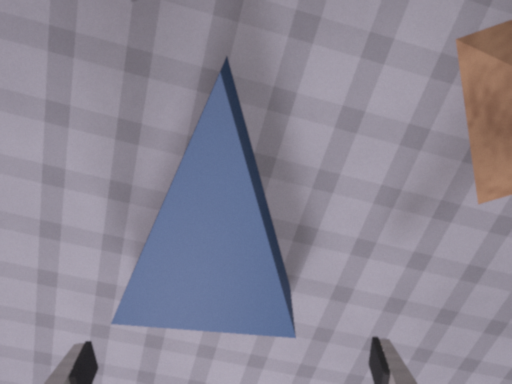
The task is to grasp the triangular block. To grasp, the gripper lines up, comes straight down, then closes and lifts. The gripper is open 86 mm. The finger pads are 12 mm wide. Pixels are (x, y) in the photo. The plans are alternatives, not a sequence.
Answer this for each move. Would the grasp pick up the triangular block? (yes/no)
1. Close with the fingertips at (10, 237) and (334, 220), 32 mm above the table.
no
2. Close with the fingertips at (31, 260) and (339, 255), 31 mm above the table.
no
